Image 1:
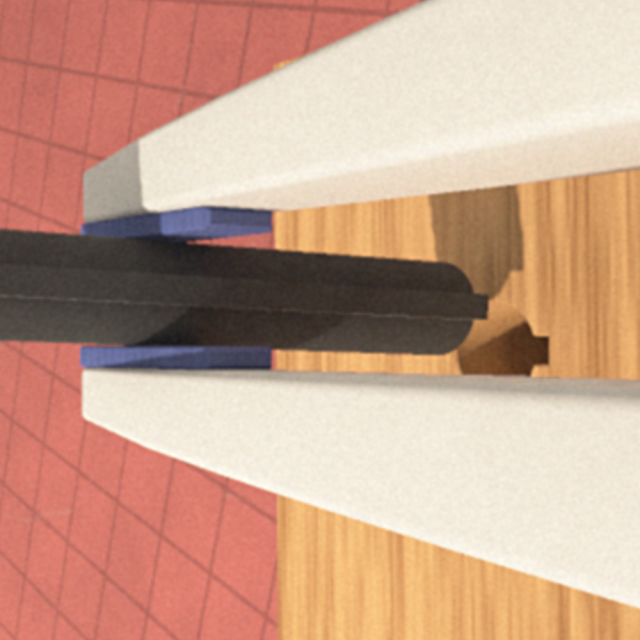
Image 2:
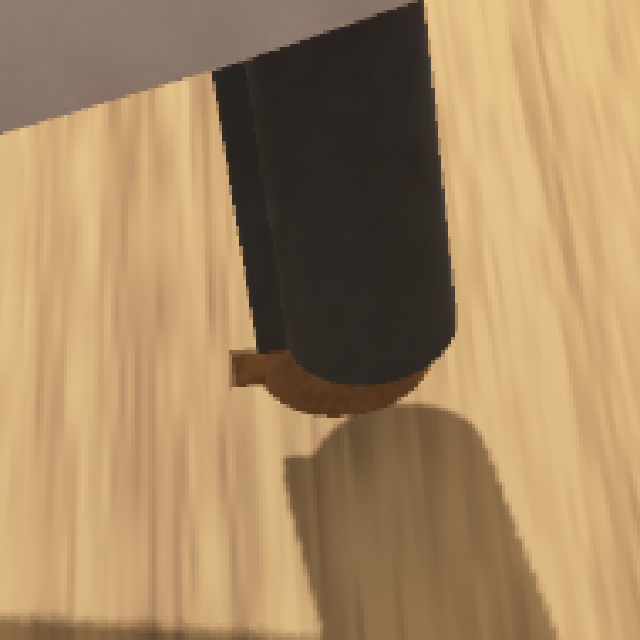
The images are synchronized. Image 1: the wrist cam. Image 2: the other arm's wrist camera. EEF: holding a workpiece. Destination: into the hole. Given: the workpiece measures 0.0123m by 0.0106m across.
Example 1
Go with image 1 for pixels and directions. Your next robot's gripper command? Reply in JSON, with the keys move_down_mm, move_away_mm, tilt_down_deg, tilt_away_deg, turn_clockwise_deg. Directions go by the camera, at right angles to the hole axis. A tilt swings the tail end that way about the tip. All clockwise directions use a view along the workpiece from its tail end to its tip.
{"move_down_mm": 4.7, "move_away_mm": -2.0, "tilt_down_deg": 2, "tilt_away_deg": 1, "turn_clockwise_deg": -1}
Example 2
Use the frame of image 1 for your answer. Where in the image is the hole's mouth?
(493, 350)
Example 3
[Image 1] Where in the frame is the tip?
(437, 308)
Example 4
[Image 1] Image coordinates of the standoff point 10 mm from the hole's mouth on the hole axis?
(426, 350)
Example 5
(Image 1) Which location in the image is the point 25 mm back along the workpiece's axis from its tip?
(258, 298)
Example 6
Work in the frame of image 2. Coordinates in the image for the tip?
(371, 326)
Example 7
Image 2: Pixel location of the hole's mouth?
(345, 356)
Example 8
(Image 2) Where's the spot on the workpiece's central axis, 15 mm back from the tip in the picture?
(347, 138)
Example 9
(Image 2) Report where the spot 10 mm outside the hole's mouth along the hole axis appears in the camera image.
(331, 236)
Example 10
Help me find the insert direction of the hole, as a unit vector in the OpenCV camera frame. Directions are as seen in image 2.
[-0.01, 0.79, 0.61]
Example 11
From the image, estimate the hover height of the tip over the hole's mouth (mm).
6
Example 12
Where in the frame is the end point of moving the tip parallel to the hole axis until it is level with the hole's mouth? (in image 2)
(379, 401)
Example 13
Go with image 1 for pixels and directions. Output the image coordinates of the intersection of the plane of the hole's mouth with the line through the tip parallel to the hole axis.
(479, 309)
